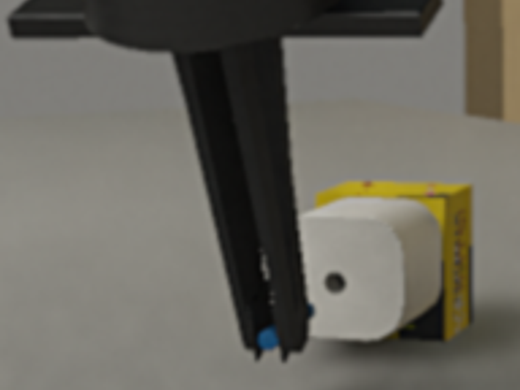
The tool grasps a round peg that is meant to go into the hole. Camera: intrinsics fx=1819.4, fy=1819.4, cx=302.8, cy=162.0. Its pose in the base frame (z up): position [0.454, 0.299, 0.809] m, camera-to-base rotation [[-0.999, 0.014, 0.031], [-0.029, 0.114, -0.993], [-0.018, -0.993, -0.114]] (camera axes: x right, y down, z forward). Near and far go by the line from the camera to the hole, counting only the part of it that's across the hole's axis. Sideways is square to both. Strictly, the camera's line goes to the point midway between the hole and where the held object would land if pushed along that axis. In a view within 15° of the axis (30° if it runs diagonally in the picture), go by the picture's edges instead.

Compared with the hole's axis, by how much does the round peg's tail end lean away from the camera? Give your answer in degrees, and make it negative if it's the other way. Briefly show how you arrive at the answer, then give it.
Tip at [306, 310]
30 mm back along its center line: [277, 333]
If it were straight, that would be at [265, 333]
The difference has a component of 10.6 px towards the camera
At about 3.66 px/mm, that's 10.6 / 3.66 = 2.9 mm
Its tail end leans asin(2.9 / 30) = 6° that way, so its tip points away from the camera
Answer: -6
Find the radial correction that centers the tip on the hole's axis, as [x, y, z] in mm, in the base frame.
[0.5, -0.2, 3.1]
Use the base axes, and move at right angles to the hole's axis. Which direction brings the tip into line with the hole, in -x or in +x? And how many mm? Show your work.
Move down in the image ≈ -2.9 mm, along [-0.46, 0.16, -0.87]
Move away from the camera ≈ -1.1 mm, along [0.83, -0.28, -0.49]
x: -2.9 × -0.46 + -1.1 × 0.83 = 0.4 mm
Answer: 0.4 mm +x
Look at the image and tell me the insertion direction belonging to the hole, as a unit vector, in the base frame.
[-0.32, -0.95, 0.00]
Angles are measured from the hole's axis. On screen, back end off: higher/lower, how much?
Lower, 3°
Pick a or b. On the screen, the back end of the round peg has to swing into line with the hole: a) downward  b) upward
b
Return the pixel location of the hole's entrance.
[335, 283]
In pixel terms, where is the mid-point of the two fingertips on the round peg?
[279, 346]
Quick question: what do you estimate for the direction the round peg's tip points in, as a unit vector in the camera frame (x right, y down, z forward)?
[0.24, -0.11, 0.96]
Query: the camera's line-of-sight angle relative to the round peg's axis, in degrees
18
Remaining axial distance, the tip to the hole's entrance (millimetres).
24.0 mm
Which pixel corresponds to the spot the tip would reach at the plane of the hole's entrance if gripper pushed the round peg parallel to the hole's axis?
[336, 294]
